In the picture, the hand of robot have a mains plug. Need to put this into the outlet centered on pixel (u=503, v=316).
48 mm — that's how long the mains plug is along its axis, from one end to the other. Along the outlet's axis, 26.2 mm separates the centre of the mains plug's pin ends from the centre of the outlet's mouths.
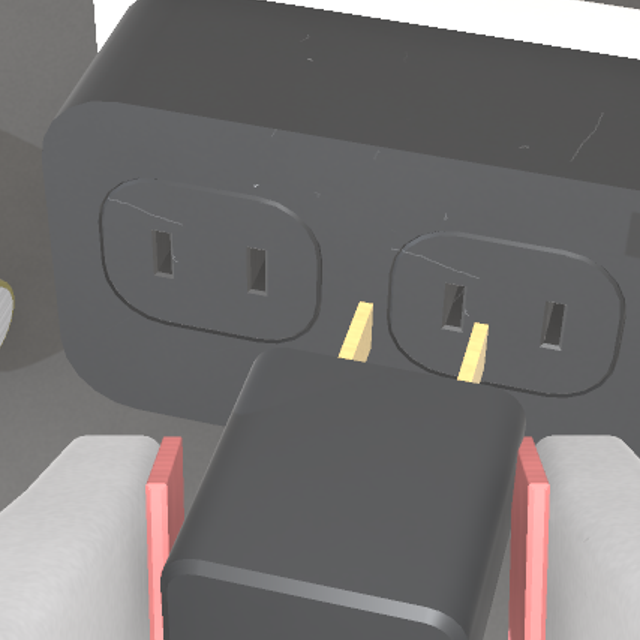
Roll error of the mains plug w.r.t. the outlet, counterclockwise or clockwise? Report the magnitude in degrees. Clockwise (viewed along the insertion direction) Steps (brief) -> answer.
Across its tip, its midline runs from [359, 321] to [486, 345]
Matched to the outlet, that would run from [359, 321] to [486, 345]
So it's rolled about 0°
=> 0°
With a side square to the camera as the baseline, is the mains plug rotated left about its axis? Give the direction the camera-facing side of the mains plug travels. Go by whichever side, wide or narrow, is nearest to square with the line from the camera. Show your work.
Across its tip, its midline runs from [359, 321] to [486, 345]
Square to the camera, that would run from [361, 312] to [484, 354]
So it's rolled about 11° left
=> yes
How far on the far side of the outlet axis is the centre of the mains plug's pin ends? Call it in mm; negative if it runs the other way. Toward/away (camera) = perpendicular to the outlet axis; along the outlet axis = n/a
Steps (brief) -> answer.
Tip at [422, 333], outlet at [503, 316]
Gap along the axis ≈ 26.2 mm
Pushed straight in, it lands at [470, 195]
Its miss has a component of 106.1 px closer to the camera
Scale that way ≈ 6.41 px/mm
Offset = 106.1 / 6.41 = 16.6 mm
=> -16.6
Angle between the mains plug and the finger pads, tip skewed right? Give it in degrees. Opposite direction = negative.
14
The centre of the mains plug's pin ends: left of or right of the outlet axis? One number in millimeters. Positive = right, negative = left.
-8.4
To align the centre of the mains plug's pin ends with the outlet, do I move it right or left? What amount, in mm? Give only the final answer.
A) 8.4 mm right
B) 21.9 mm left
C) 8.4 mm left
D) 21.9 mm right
A
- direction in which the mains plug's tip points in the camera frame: [0.24, -0.65, 0.72]
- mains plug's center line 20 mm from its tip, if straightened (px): [380, 457]
